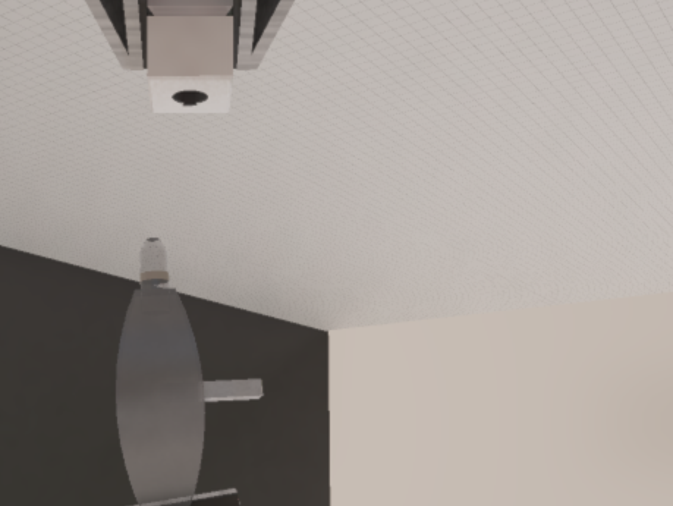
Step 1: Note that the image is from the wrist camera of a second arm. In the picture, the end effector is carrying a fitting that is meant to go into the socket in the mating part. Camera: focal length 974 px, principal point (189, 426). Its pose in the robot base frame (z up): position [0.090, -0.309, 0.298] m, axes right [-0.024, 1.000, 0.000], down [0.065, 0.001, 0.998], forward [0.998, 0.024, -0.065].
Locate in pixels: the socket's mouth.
(190, 97)

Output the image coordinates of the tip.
(152, 239)

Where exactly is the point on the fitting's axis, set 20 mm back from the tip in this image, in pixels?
(159, 375)

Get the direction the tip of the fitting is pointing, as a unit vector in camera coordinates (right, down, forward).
[-0.05, -1.00, 0.05]

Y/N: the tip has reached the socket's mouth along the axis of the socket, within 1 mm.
no

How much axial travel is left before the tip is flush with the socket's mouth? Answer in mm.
20 mm

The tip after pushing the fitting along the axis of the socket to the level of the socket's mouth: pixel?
(152, 106)

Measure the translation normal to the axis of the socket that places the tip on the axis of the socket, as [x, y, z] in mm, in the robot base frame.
[-3.5, 5.4, 0.1]

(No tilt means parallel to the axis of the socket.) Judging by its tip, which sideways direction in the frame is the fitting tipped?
Left

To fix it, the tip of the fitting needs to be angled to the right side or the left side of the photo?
It needs to be angled to the right side.

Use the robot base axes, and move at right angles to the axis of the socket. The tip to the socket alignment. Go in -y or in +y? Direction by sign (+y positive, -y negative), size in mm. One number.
5

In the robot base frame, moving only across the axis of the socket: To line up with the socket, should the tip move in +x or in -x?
-x

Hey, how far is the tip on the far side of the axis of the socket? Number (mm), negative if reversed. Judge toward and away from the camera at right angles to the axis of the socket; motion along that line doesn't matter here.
3

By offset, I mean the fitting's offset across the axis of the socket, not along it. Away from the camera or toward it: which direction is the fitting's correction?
Toward the camera.

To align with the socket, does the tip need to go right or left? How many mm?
5 mm right

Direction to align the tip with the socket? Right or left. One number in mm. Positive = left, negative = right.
-5

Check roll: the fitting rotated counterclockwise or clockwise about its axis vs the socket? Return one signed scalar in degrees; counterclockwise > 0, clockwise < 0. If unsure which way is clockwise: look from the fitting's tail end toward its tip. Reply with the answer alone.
-1.5
